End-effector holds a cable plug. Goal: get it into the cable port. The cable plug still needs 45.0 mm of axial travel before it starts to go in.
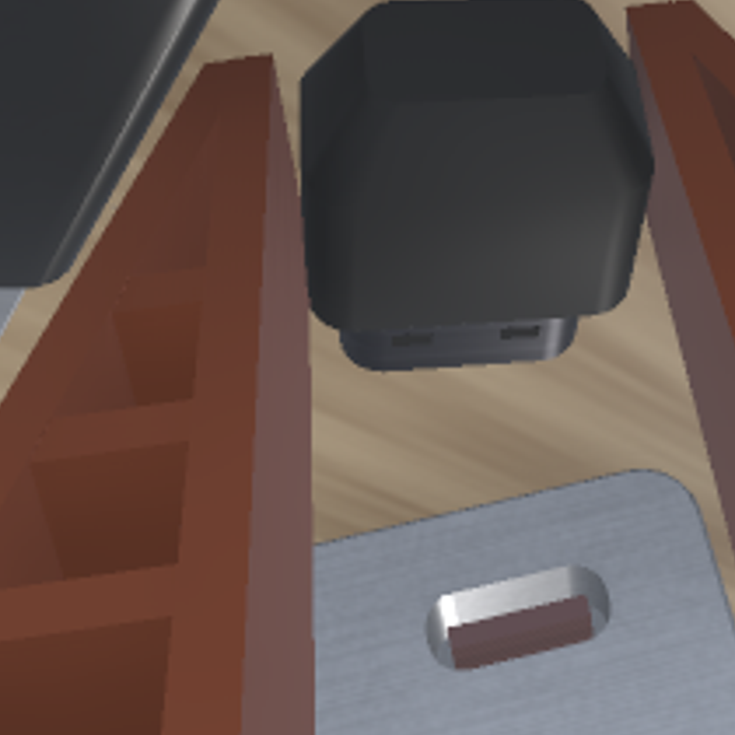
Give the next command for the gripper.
Tilt the cable plug's rear end 8 degrees to the left, pivoting on its leading end. Twist it 5 degrees anticlockwise, as seen from its rear end. Move the cable plug 0.8 mm to the right. Then guide it straight in.

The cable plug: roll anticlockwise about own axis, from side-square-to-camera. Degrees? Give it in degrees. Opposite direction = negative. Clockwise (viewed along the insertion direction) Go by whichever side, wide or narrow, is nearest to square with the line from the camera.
11

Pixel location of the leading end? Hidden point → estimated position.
(457, 325)

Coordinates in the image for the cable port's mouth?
(518, 617)

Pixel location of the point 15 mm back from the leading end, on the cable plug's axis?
(471, 173)

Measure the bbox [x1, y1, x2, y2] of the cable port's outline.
[426, 565, 610, 670]

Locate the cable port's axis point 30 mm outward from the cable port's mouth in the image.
(489, 436)

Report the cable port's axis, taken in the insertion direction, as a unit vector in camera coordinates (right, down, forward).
[0.04, 0.60, 0.80]

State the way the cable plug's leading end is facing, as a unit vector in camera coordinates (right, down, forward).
[-0.09, 0.62, 0.78]

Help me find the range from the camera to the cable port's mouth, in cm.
15.6 cm

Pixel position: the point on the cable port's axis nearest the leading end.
(470, 318)

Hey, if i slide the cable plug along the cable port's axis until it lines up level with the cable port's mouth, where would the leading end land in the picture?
(508, 623)

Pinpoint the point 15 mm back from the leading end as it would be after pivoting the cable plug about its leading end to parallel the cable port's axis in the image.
(432, 179)

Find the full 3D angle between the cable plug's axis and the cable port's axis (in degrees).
8
